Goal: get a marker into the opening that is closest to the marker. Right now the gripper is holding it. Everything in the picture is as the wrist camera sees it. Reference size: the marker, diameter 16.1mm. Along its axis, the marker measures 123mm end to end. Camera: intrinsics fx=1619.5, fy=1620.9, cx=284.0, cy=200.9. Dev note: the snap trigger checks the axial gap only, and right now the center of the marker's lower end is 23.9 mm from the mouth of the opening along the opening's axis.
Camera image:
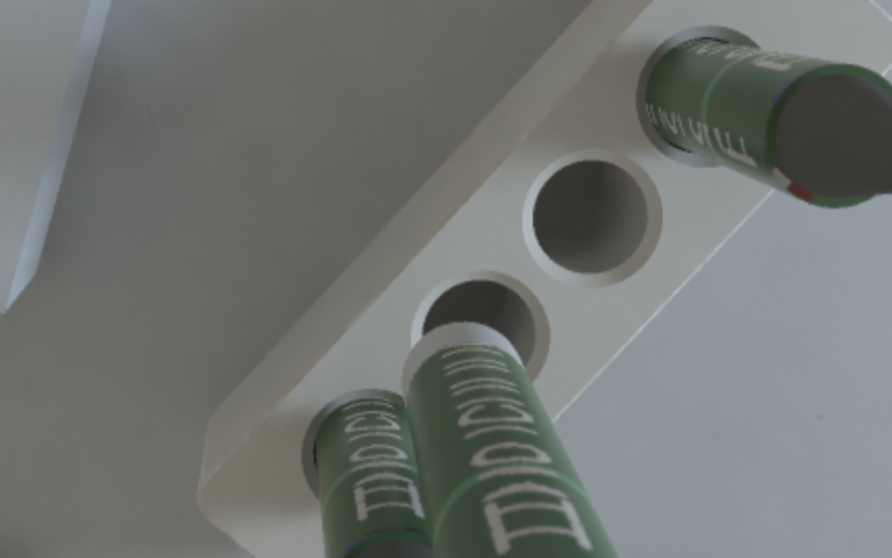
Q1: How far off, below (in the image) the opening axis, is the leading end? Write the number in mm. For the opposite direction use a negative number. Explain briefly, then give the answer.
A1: Leading end at (462, 379), opening at (480, 338)
Gap along the axis ≈ 23.9 mm
Pushed straight in, it lands at (443, 338)
Its miss has a component of 0.3 px toward the top of the picture
Scale that way ≈ 6.66 px/mm
Offset = 0.3 / 6.66 = 0.0 mm
So: 0.0
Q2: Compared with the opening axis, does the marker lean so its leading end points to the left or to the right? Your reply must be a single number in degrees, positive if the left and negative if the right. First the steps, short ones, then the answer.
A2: Leading end at (462, 379)
50 mm back along its center line: (504, 506)
If it were straight, that would be at (518, 503)
The difference has a component of 13.4 px to the left
At about 9.81 px/mm, that's 13.4 / 9.81 = 1.4 mm
Its back end leans asin(1.4 / 50) = 2° that way, so its leading end points to the right
So: -2
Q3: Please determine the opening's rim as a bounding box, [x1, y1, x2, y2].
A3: [423, 282, 537, 394]
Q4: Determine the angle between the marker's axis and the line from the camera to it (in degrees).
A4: 16 deg
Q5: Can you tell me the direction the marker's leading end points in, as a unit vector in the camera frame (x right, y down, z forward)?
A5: [0.02, -0.15, 0.99]
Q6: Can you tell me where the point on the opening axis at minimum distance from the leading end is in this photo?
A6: (503, 379)
